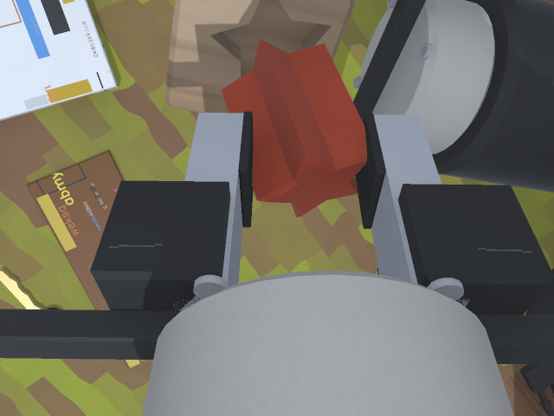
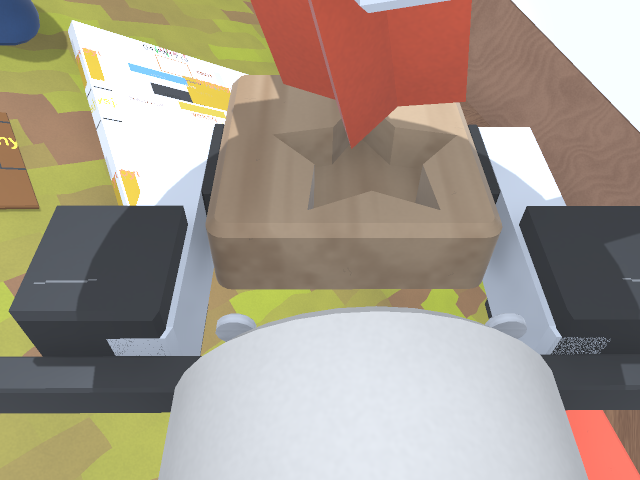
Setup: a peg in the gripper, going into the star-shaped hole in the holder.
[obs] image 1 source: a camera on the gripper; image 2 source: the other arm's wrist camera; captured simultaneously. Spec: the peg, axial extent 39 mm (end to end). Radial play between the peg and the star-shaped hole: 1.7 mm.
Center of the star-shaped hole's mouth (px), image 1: (272, 49)
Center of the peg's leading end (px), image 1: (275, 75)
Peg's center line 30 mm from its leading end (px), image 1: (309, 158)
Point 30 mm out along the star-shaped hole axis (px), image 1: (278, 100)
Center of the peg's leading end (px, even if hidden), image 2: (377, 73)
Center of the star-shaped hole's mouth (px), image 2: (367, 153)
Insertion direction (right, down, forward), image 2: [-0.01, 0.68, 0.73]
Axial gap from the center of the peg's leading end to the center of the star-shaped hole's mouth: 17.0 mm
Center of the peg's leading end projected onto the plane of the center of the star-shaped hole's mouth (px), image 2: (369, 153)
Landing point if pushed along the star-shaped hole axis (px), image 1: (272, 48)
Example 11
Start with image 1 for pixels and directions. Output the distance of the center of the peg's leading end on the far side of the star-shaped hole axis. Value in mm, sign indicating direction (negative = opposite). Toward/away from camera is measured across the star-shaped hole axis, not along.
-0.4
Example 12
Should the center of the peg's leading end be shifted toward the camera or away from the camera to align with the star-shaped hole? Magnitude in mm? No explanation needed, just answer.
Away, 0.4 mm
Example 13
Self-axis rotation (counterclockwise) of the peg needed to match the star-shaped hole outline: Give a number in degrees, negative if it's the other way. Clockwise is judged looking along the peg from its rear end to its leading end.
-17
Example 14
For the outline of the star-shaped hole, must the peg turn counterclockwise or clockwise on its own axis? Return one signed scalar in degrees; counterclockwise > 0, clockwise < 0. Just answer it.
-17
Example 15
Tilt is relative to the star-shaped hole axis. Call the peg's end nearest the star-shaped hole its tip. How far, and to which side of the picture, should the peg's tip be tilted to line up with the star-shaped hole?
11° to the right
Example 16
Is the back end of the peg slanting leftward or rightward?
It slants rightward.
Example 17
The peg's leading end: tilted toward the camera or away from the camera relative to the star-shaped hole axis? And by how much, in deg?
Toward, 19°
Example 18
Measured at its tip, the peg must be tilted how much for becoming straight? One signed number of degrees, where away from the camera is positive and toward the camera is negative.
+19°
